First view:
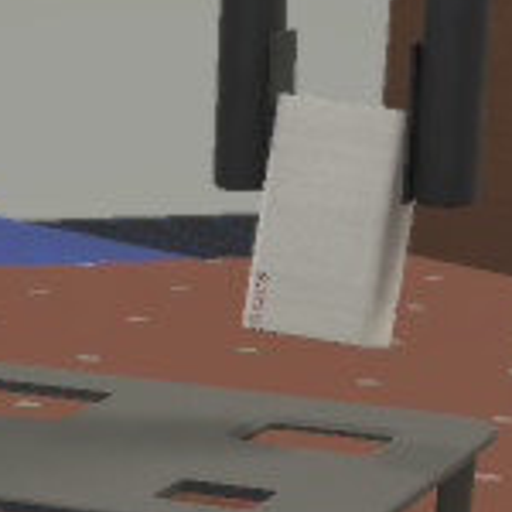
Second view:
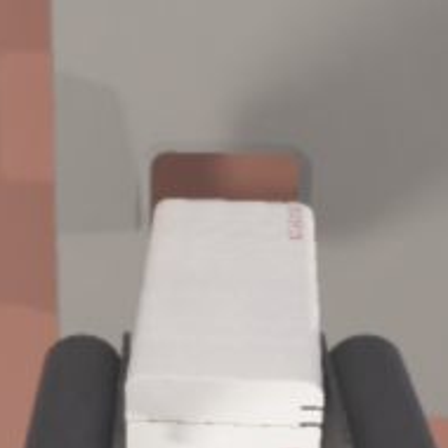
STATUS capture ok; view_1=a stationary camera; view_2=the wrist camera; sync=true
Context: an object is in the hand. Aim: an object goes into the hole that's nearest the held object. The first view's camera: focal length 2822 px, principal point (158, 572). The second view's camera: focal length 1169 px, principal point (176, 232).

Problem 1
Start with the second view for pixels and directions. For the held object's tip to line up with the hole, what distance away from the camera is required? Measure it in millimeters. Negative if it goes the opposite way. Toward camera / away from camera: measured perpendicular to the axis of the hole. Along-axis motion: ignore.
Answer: +0.3
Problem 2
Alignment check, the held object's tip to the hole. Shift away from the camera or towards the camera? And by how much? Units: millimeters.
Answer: 0.3 mm away
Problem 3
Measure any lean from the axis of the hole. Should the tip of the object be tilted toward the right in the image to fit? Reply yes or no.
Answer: no
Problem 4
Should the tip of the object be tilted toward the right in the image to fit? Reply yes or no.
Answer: no
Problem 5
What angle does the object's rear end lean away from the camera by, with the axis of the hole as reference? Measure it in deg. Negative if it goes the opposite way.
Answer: +8
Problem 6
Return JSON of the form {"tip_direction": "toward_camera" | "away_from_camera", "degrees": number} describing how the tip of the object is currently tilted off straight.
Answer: {"tip_direction": "toward_camera", "degrees": 8}
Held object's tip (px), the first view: (317, 337)
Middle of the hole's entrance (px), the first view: (316, 434)
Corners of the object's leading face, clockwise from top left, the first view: (239, 326), (271, 328), (392, 348), (365, 347)
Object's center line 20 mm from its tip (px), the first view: (341, 185)
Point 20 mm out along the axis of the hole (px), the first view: (328, 284)
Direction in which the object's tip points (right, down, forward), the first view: [-0.15, 0.98, 0.12]
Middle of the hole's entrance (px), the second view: (222, 223)
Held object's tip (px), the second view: (232, 267)
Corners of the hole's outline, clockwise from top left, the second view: (150, 153), (299, 157), (291, 290), (148, 287)
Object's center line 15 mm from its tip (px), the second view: (227, 349)
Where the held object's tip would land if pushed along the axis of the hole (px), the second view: (229, 221)
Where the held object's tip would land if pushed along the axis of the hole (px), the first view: (310, 433)
